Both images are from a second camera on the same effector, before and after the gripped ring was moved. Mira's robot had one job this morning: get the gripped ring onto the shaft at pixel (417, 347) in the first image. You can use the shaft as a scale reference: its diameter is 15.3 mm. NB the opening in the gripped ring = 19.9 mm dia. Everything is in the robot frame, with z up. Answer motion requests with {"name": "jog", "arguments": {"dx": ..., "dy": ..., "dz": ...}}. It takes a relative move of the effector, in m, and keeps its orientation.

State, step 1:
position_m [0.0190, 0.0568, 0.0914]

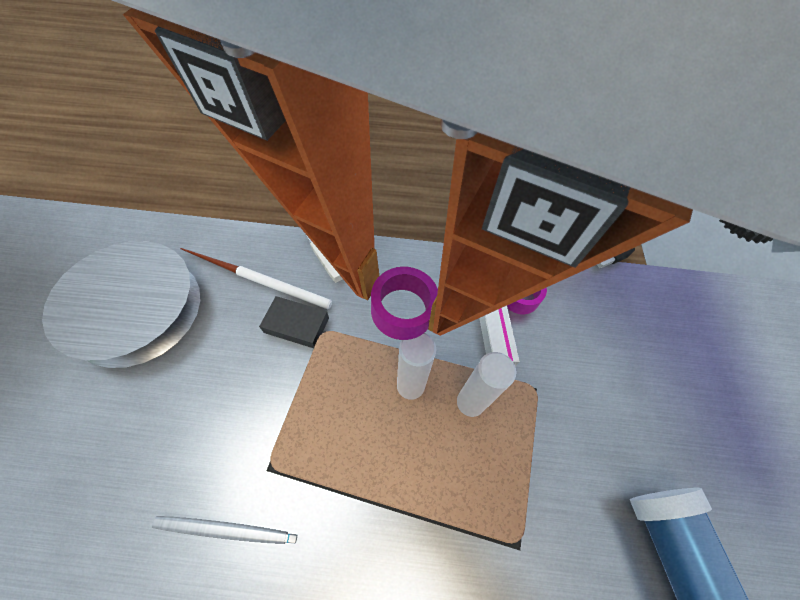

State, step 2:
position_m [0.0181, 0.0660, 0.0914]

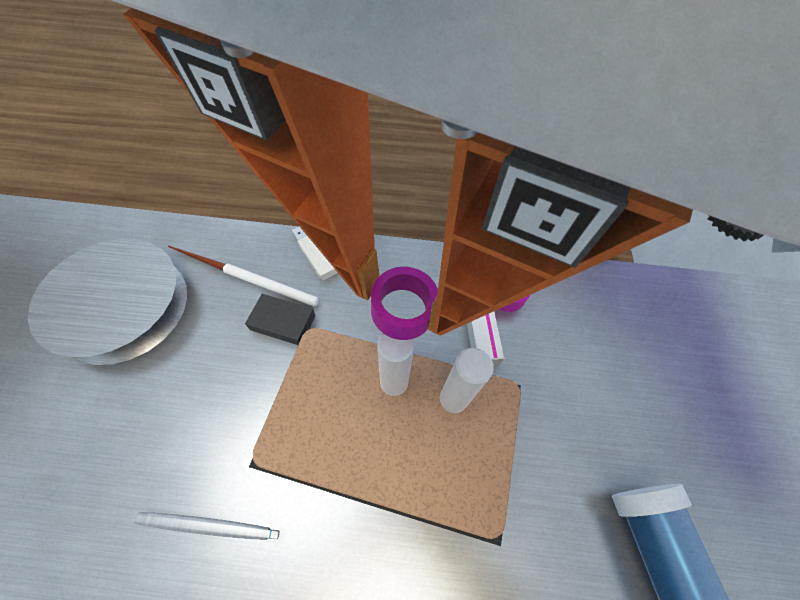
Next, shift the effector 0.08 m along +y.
{"name": "jog", "arguments": {"dx": 0.0000, "dy": 0.0800, "dz": 0.0000}}
